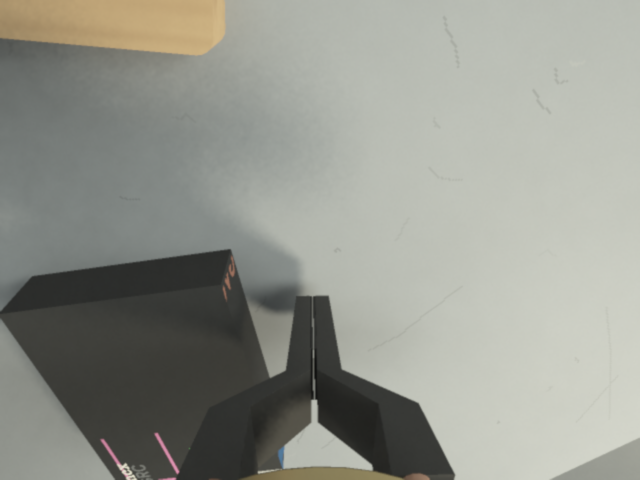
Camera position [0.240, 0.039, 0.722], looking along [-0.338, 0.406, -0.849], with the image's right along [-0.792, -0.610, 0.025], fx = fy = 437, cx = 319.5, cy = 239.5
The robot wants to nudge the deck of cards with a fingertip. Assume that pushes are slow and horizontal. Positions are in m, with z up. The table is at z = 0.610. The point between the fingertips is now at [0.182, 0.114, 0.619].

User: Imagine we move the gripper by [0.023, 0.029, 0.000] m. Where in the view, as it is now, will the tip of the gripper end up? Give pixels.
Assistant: [202, 344]

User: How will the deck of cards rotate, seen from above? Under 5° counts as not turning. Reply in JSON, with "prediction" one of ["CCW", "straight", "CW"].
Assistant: {"prediction": "CCW"}

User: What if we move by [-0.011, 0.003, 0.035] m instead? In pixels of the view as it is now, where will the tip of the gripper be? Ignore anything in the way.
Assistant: [341, 442]
